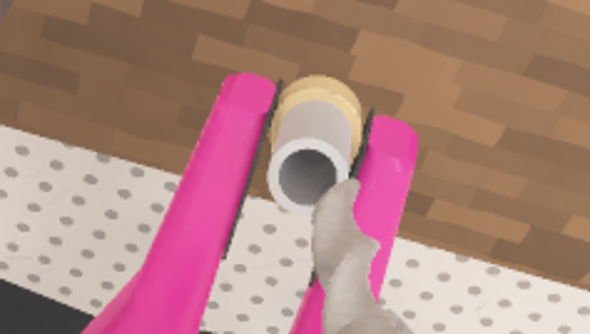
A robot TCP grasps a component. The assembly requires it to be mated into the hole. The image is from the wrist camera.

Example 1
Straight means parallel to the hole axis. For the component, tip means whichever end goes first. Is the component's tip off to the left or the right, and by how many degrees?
The left, 6°

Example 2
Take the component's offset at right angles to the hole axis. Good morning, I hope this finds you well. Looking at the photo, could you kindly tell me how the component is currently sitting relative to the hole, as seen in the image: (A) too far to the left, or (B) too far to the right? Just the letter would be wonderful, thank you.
B

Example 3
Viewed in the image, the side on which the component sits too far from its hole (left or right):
Right

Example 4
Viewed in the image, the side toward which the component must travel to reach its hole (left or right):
Left

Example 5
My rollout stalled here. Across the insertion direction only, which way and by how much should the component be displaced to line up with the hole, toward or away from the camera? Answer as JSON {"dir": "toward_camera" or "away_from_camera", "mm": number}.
{"dir": "away_from_camera", "mm": 1.6}

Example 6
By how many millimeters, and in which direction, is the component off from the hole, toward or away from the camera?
1.6 mm toward the camera

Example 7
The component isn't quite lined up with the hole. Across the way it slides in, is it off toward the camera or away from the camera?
toward
